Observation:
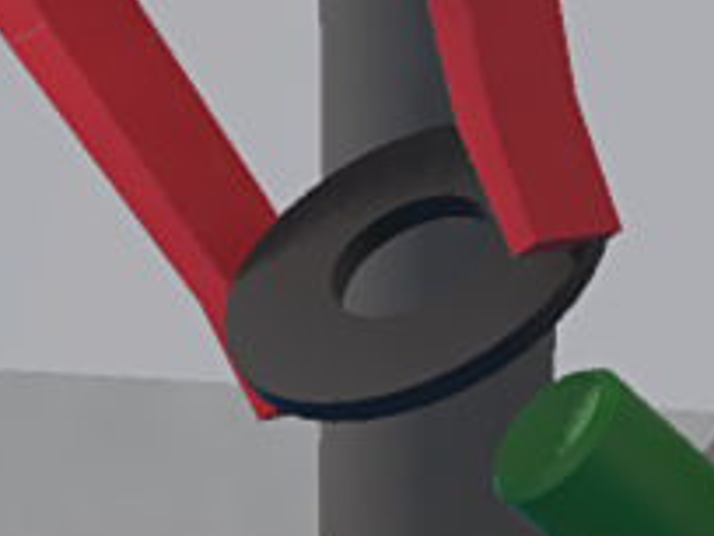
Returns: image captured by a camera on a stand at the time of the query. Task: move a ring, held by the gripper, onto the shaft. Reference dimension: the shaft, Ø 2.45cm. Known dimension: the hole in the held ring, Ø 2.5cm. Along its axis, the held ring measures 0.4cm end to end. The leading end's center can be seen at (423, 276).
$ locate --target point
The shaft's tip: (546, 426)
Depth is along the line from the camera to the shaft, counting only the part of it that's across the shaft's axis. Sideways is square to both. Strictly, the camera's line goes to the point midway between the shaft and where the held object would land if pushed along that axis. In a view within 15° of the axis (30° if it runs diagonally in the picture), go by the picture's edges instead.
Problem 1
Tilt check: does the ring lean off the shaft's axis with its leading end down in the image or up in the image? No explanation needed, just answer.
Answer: down
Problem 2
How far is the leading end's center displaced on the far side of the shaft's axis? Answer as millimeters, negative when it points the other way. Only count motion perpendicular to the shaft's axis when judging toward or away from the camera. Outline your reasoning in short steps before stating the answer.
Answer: Leading end at (423, 276), shaft at (546, 426)
Gap along the axis ≈ 24.7 mm
Pushed straight on, it lands at (541, 382)
Its miss has a component of 33.6 px away from the camera
Scale that way ≈ 2.87 px/mm
Offset = 33.6 / 2.87 = 11.7 mm
=> 11.7
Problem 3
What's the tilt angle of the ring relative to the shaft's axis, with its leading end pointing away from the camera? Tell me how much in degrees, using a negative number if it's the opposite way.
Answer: 14
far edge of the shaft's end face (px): (525, 406)
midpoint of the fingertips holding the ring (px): (437, 327)
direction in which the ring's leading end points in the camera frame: [0.31, 0.68, 0.66]
